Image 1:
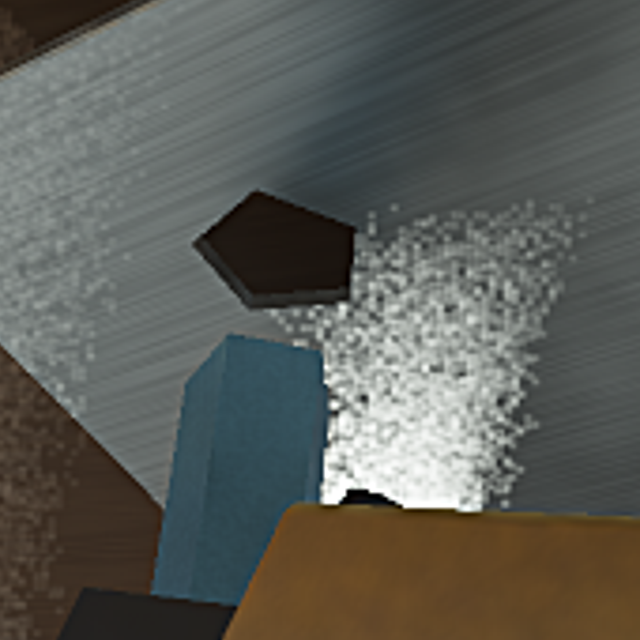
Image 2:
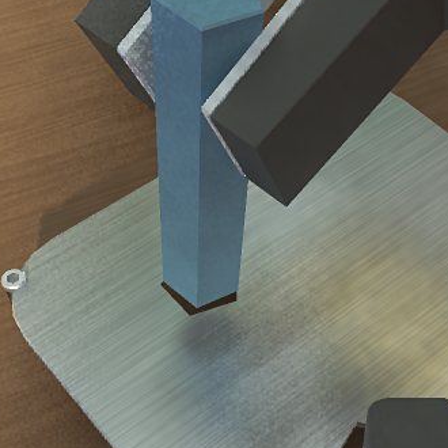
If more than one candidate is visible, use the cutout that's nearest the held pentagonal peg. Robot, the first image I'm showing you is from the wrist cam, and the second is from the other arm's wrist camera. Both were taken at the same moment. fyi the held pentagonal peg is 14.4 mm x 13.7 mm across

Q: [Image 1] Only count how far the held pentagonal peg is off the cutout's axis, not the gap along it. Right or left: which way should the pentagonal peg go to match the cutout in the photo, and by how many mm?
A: Left, 1.3 mm
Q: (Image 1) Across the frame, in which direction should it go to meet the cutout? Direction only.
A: left
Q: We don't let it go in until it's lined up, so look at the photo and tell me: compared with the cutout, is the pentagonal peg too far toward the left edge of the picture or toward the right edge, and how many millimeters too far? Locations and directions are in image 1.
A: Toward the right edge, 1.3 mm
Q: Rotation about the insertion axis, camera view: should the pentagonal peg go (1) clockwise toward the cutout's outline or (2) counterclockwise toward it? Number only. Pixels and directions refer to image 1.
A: 1
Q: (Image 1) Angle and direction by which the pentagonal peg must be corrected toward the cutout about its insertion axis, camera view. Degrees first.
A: 9° clockwise
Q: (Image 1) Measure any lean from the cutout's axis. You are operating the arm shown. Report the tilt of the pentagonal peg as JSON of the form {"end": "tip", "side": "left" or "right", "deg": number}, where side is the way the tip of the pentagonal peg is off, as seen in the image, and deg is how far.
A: {"end": "tip", "side": "left", "deg": 5}
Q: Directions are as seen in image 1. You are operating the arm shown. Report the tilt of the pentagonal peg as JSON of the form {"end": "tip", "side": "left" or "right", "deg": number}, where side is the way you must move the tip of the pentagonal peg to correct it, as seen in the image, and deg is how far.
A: {"end": "tip", "side": "right", "deg": 5}
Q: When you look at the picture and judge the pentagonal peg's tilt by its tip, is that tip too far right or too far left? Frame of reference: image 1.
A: The tip is too far left.
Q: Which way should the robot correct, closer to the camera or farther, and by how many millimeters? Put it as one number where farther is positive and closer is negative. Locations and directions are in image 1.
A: -6.3 mm
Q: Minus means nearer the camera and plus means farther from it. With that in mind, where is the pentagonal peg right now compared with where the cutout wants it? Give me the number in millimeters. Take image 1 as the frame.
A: +6.3 mm
